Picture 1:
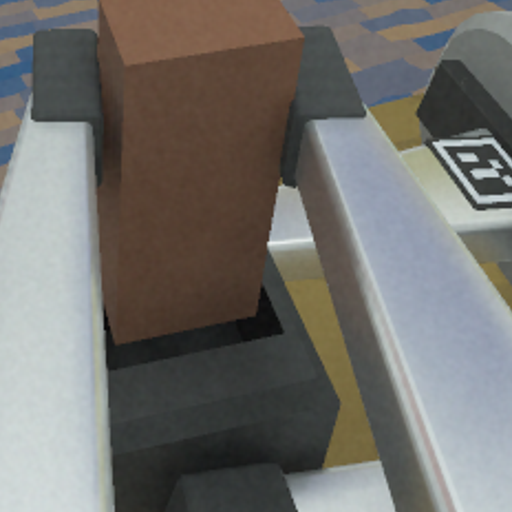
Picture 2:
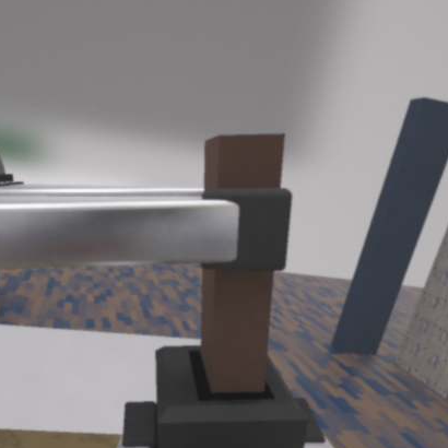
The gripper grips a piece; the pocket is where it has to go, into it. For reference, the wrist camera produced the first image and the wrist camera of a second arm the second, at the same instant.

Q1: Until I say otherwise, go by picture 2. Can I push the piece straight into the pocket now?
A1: Yes. It's lined up and straight, so push it straight in.

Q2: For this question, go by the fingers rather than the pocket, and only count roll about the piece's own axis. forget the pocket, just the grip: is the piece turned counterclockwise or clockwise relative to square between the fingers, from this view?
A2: counterclockwise

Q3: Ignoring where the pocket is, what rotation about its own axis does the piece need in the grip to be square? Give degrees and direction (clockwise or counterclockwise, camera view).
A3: 11° clockwise
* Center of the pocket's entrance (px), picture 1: [178, 296]
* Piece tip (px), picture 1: [173, 291]
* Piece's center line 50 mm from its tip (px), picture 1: [197, 26]
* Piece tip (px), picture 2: [229, 370]
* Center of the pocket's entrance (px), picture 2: [226, 371]
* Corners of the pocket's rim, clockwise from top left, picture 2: [188, 350], [249, 348], [275, 399], [198, 401]
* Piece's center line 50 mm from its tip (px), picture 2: [239, 145]
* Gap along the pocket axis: 0.2 mm
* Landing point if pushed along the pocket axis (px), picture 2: [229, 370]
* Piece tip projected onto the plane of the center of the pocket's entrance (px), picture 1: [172, 292]

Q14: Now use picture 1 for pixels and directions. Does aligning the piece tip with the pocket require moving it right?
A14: Yes

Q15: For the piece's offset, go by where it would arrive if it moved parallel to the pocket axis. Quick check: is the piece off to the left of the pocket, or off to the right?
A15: It's off to the left.
